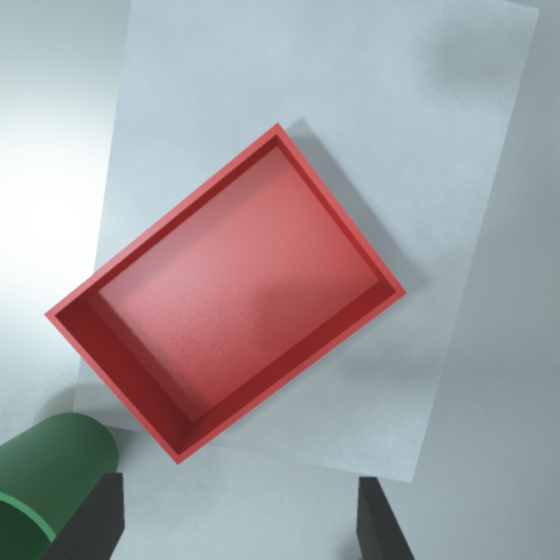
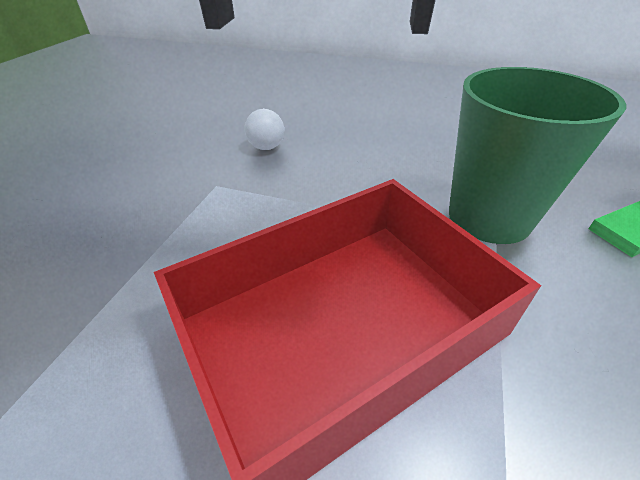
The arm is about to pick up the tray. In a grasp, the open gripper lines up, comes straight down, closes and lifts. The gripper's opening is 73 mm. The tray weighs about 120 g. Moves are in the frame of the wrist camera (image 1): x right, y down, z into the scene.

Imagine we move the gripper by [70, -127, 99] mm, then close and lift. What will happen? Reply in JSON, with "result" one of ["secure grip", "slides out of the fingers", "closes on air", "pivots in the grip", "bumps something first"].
{"result": "bumps something first"}
